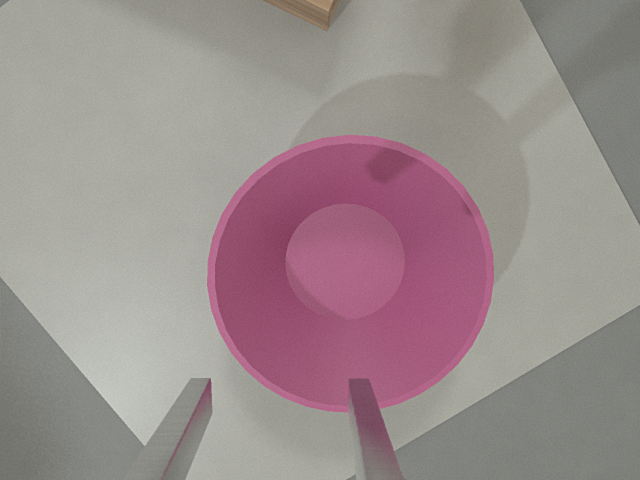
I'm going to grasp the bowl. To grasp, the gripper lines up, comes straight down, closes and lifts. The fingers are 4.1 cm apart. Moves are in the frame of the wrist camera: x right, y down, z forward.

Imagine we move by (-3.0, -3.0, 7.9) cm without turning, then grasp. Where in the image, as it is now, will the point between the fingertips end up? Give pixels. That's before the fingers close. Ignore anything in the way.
(234, 275)

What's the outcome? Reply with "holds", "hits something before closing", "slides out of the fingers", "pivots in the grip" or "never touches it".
pivots in the grip
